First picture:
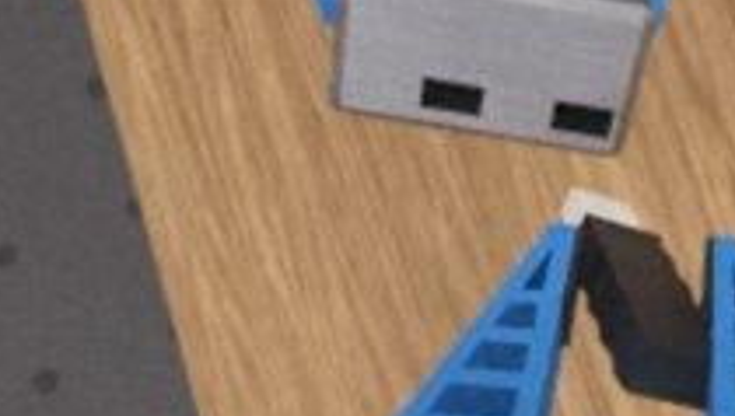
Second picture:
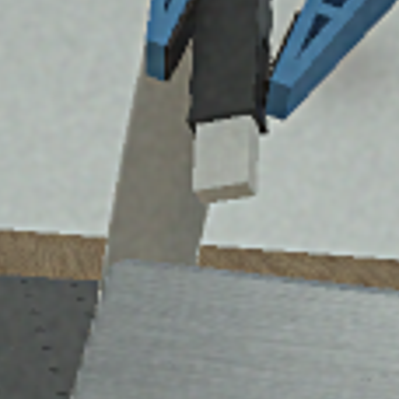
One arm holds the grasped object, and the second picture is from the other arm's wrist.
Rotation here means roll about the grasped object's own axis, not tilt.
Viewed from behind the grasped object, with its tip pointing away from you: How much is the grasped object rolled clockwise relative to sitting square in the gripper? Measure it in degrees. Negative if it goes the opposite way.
22
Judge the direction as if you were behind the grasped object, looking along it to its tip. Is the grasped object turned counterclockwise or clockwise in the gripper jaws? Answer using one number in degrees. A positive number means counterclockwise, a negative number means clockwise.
-22
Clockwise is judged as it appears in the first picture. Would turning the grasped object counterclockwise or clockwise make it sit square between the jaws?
Counterclockwise
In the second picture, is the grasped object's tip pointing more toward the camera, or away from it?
Toward
